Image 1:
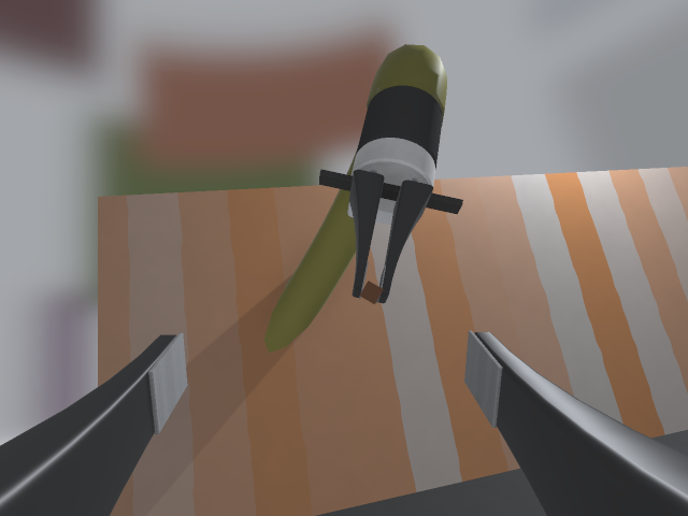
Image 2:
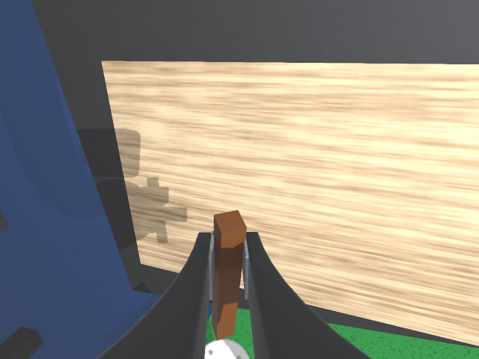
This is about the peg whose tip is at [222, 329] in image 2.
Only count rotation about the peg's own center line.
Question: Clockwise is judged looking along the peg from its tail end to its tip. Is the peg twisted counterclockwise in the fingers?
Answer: yes
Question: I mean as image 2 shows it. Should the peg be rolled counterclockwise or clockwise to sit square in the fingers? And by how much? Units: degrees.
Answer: clockwise, 18°
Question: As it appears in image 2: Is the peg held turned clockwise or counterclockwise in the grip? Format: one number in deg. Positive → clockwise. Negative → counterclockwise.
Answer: -18
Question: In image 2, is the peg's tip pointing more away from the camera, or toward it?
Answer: away
